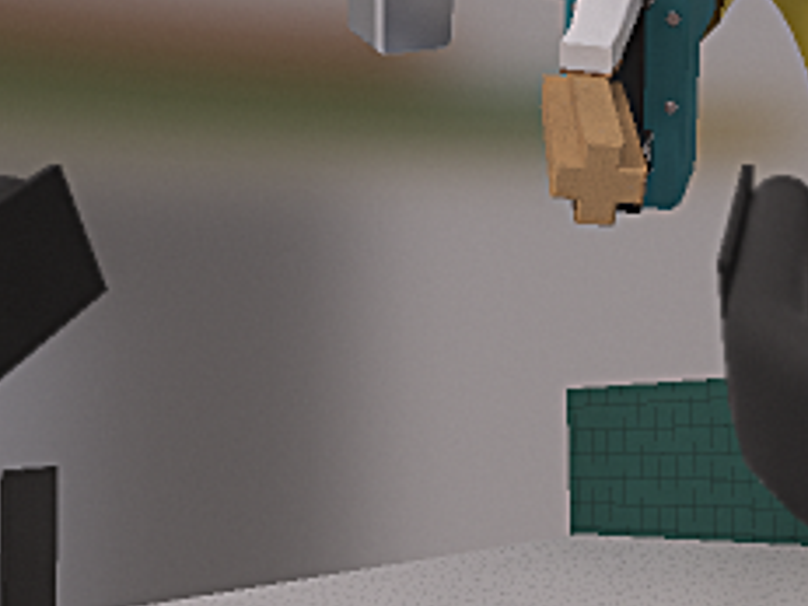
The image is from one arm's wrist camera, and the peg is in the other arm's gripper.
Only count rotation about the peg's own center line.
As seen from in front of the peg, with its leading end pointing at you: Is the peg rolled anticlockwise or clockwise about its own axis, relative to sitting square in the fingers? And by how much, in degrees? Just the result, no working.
6 degrees clockwise
